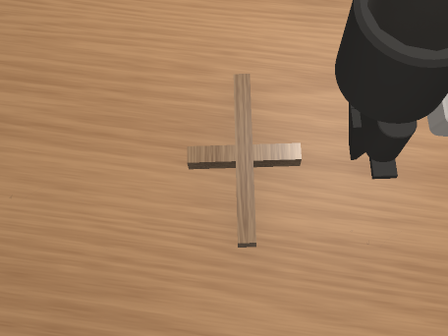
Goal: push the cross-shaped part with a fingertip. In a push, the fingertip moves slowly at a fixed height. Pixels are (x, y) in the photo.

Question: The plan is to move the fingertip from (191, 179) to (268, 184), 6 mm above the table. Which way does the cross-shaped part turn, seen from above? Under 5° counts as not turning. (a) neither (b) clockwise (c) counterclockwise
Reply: c

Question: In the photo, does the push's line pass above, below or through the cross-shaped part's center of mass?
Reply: Below it

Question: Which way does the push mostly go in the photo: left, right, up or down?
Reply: right
